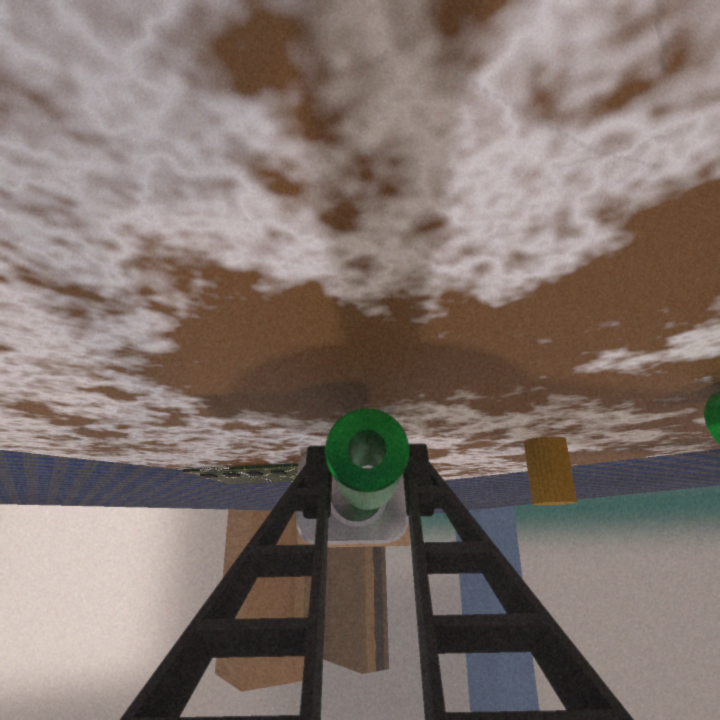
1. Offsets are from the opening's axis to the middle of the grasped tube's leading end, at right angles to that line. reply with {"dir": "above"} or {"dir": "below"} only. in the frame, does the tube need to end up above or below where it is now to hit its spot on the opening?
{"dir": "below"}
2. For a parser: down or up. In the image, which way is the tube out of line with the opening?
up
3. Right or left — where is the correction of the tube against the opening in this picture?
Left
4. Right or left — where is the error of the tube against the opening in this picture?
Right
